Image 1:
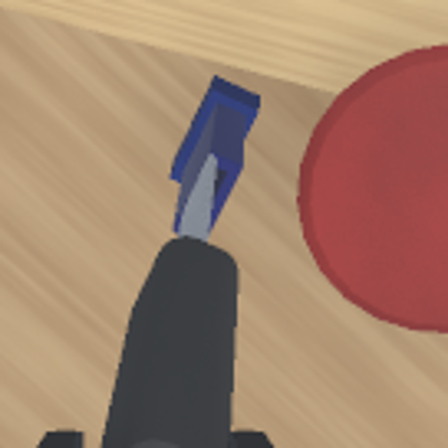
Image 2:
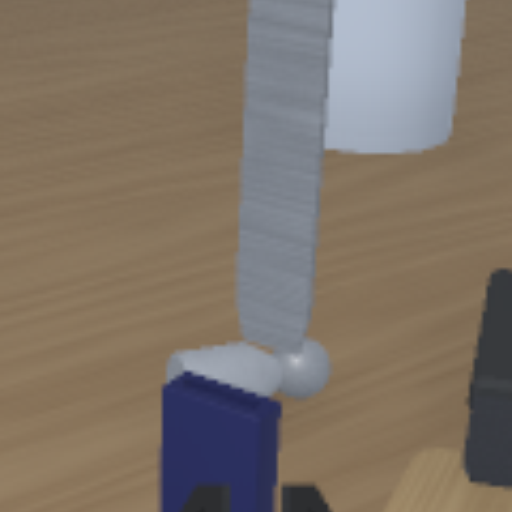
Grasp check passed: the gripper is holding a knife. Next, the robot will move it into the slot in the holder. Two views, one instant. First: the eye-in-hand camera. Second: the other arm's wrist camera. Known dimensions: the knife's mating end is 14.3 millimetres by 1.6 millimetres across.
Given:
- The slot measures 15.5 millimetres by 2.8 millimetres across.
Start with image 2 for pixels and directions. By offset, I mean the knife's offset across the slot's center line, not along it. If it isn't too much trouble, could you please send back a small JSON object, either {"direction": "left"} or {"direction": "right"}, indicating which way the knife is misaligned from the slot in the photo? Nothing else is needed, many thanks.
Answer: {"direction": "right"}

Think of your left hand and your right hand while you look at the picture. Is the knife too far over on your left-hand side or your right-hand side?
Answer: It's too far over on the right-hand side.

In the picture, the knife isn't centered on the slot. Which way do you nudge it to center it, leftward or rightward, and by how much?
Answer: Leftward, 8.3 mm
